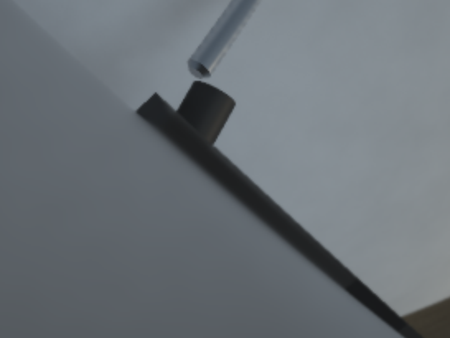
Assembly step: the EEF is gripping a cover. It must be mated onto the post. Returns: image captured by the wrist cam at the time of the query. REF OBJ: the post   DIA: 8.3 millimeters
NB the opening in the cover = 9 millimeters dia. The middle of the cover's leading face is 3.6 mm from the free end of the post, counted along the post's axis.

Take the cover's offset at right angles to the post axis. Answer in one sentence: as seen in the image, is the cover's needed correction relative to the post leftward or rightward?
Its needed correction is leftward.
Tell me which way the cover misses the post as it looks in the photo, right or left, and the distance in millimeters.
Right, 8 millimeters
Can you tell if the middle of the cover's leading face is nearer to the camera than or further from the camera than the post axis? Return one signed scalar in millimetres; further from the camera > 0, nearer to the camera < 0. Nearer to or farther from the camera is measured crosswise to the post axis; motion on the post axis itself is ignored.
-6
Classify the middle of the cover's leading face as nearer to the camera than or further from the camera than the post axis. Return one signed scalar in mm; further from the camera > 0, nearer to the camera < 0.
-6
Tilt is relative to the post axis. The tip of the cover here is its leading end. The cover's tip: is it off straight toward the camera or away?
Toward, by 10°.
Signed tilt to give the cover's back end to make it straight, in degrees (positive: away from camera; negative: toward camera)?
-10°
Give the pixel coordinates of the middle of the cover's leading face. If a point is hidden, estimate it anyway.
[215, 92]
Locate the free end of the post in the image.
[195, 73]
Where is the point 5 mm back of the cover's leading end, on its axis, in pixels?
[206, 108]
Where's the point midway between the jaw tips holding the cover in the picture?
[183, 134]
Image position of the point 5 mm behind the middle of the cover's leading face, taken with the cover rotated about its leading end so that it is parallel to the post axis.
[205, 106]
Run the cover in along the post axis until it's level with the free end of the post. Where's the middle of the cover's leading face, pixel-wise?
[221, 82]
